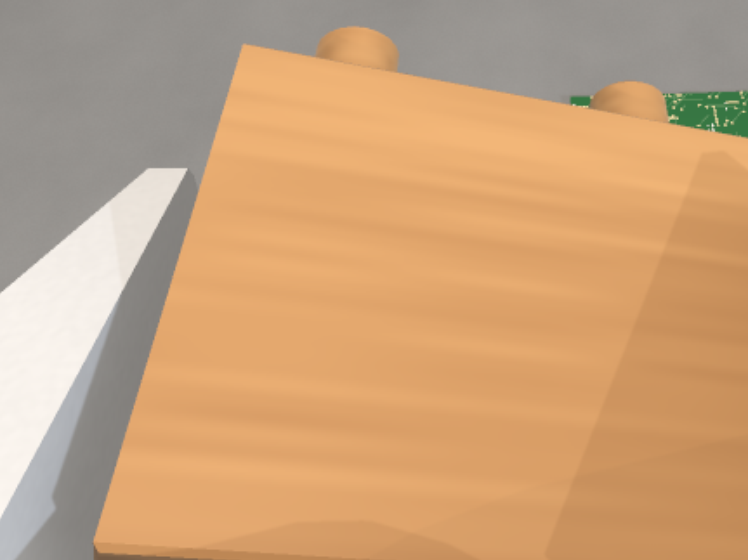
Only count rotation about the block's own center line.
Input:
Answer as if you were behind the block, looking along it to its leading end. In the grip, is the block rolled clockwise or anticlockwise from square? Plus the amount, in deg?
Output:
clockwise, 16°

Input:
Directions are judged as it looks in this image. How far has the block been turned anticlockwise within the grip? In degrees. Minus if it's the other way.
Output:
-16

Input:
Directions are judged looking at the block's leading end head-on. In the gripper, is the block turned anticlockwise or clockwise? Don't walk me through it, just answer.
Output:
anticlockwise
